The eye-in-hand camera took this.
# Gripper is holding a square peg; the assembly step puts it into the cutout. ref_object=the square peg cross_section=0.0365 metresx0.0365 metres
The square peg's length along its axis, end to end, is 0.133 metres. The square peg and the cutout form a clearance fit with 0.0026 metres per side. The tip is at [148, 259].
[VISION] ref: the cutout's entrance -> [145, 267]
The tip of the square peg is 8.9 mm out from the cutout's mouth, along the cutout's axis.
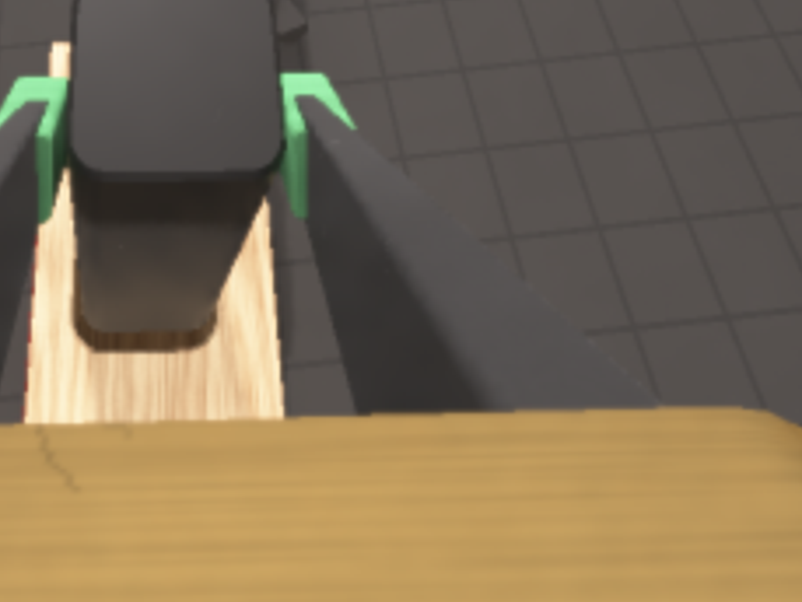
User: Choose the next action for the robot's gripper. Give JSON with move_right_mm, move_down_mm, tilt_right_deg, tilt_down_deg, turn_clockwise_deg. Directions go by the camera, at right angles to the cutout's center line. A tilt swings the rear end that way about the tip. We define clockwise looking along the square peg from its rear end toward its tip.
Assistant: {"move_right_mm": -0.5, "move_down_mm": 0.2, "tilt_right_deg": 0, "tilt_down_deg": 0, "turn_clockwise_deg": 0}

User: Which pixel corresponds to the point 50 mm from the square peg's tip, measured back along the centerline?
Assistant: [155, 208]

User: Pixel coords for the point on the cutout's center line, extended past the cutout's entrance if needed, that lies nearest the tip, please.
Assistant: [146, 259]

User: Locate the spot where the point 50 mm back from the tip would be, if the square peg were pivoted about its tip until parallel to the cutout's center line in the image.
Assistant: [155, 208]

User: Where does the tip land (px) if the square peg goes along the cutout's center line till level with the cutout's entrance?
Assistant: [147, 266]
